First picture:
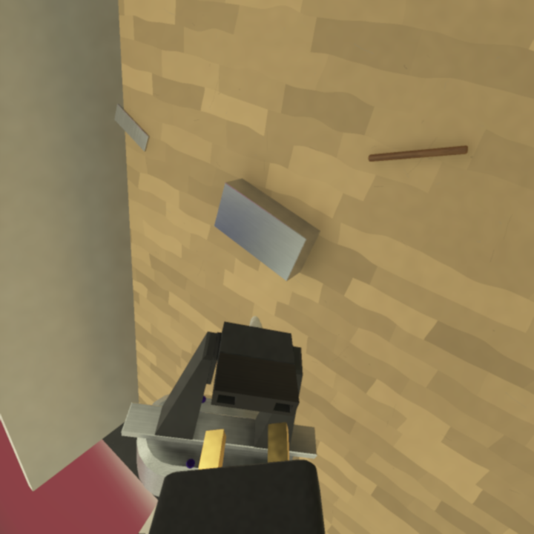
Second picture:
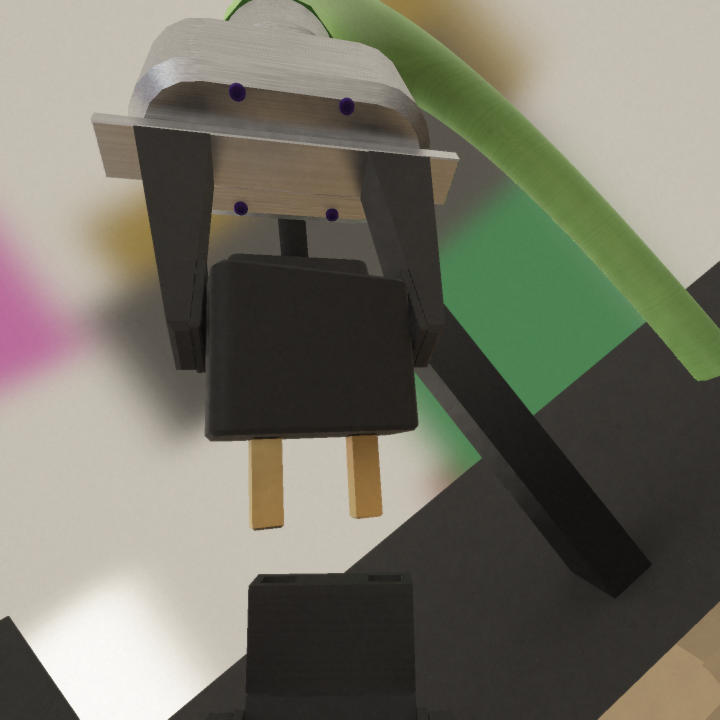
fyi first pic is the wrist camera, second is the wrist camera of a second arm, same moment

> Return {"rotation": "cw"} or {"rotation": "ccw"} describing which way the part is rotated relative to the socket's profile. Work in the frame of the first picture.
{"rotation": "ccw"}
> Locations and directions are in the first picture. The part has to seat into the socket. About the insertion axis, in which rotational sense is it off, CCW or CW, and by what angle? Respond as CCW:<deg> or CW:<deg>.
CCW:24
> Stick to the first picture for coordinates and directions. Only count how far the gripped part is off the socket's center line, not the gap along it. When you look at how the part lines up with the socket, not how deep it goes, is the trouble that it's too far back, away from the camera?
No
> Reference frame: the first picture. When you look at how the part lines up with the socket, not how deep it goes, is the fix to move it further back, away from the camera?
Yes
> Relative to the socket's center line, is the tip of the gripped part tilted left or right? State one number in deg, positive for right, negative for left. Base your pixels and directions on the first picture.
2
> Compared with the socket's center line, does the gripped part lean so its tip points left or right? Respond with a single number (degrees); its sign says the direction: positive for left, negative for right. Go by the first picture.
-2
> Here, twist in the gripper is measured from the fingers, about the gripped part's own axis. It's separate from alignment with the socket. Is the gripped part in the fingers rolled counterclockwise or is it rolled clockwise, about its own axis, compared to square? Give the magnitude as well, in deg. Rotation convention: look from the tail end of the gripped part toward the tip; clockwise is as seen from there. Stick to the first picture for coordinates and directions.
10° counterclockwise
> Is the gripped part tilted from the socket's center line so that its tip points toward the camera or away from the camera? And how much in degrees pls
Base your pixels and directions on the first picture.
3° away
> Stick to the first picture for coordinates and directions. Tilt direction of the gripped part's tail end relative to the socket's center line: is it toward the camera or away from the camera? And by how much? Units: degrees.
3° toward
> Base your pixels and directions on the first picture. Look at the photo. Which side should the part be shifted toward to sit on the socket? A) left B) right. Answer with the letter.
B
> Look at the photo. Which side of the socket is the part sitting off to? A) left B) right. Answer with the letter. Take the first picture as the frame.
A
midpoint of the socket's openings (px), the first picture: [255, 403]
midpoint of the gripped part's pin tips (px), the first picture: [247, 429]
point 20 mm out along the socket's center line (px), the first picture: [254, 455]
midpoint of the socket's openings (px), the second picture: [332, 578]
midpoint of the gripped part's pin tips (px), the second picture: [318, 522]
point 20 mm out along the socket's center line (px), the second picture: [331, 479]
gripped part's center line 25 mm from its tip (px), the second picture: [314, 405]
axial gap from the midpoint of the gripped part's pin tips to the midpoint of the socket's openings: 11.2 mm
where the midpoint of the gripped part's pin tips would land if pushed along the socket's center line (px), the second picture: [318, 578]
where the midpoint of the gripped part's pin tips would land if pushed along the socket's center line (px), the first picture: [248, 402]
